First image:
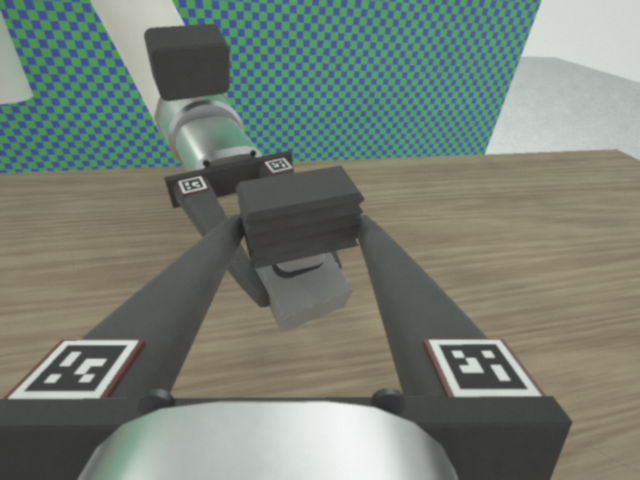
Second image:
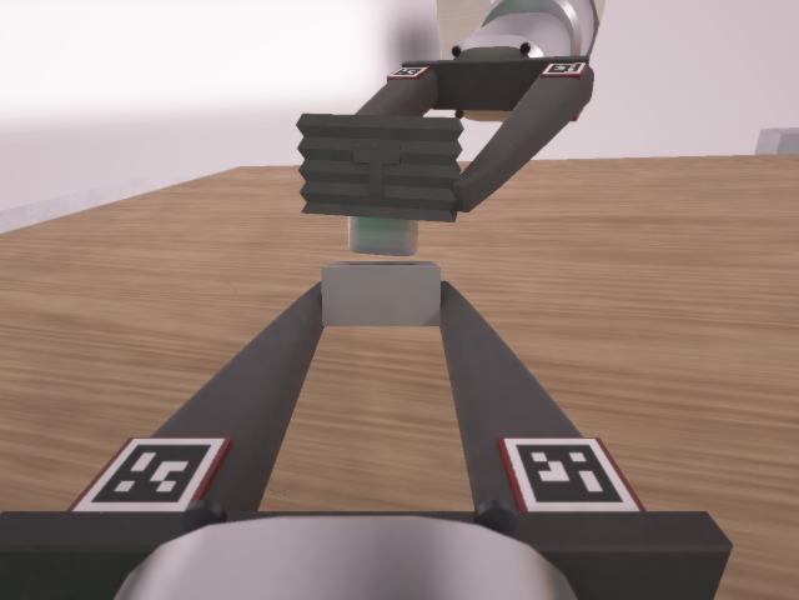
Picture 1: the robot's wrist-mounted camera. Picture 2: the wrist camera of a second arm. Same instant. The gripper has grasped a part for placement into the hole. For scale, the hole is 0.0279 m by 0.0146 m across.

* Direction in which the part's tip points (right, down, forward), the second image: [-0.03, 0.93, 0.37]
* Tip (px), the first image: [301, 260]
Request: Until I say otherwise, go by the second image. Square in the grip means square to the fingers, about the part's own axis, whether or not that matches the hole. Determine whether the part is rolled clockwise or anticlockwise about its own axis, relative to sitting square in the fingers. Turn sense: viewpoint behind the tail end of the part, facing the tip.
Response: Anticlockwise
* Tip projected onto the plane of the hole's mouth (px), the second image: [382, 263]
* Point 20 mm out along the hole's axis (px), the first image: [303, 239]
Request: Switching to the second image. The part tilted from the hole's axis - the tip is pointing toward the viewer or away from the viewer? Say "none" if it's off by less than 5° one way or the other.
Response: Away
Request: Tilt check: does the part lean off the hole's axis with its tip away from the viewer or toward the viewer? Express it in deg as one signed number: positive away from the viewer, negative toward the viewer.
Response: 15
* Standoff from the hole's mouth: 0.004 m
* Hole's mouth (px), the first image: [298, 261]
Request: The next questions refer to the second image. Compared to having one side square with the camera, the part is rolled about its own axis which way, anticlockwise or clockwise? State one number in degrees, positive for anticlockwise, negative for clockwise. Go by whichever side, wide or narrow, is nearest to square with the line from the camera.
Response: -11
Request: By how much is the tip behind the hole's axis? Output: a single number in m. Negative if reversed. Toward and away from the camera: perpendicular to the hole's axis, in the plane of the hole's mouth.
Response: 0.002
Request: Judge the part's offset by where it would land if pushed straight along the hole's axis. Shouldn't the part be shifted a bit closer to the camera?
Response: Yes
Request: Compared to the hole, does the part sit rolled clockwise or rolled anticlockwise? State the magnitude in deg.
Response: 9° clockwise
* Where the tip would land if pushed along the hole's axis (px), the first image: [300, 265]
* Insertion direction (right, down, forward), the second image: [0.00, 0.99, 0.12]
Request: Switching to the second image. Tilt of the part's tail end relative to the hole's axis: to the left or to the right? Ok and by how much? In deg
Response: 1° right
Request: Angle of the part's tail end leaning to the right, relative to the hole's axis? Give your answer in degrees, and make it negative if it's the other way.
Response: 1
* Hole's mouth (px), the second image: [382, 263]
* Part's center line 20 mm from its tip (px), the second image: [383, 193]
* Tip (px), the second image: [382, 250]
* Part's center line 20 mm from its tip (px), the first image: [300, 230]
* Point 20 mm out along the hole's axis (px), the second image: [381, 205]
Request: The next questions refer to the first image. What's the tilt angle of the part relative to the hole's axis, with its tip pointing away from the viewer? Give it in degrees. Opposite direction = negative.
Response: -11
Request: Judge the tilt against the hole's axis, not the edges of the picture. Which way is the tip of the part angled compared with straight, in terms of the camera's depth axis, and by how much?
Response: Toward the camera, 11°
